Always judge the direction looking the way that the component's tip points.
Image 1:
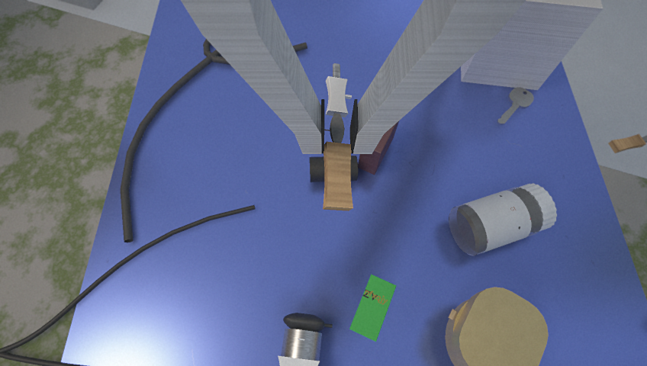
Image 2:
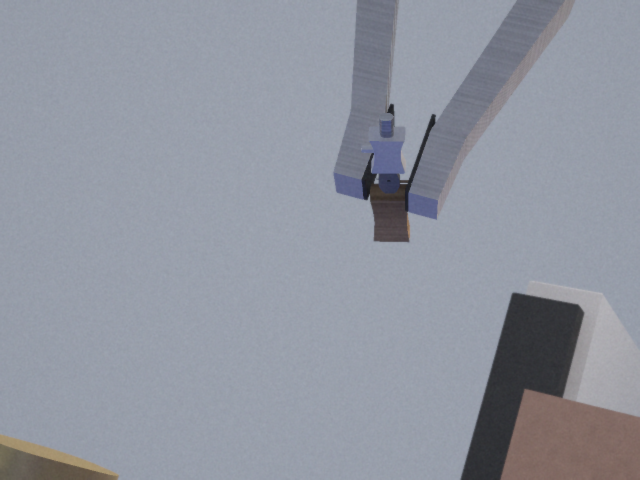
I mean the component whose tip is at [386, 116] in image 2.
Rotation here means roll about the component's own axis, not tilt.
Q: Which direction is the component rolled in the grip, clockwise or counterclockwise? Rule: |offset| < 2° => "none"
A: clockwise

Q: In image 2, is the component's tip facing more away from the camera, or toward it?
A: toward

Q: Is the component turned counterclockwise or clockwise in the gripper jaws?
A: clockwise
